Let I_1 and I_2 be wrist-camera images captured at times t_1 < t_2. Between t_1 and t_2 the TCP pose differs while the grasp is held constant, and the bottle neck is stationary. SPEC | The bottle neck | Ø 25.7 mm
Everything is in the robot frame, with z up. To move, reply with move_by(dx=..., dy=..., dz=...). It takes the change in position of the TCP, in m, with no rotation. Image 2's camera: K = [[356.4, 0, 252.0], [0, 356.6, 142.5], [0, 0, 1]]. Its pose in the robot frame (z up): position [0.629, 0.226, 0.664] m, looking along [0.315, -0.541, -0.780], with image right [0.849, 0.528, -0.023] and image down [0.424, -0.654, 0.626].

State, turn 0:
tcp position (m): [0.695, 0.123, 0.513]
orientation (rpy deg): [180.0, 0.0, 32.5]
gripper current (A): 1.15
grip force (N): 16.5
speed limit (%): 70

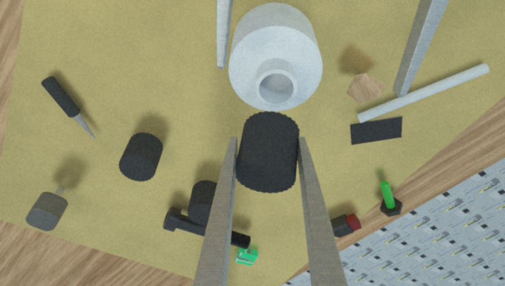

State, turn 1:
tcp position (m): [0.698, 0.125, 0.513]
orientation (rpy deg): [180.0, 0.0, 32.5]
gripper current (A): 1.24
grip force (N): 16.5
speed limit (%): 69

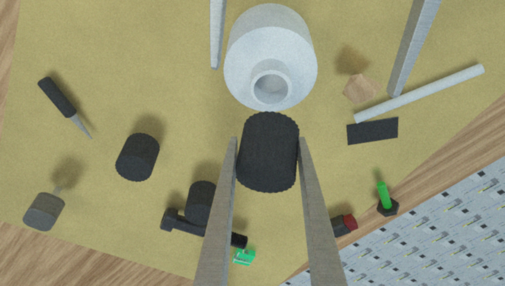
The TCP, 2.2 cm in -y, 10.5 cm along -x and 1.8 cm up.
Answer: move_by(dx=-0.105, dy=-0.022, dz=0.018)
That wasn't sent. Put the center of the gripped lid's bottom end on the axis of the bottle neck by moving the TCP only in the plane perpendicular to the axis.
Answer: move_by(dx=-0.005, dy=0.008, dz=0.000)
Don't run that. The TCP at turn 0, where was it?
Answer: [0.695, 0.123, 0.513]
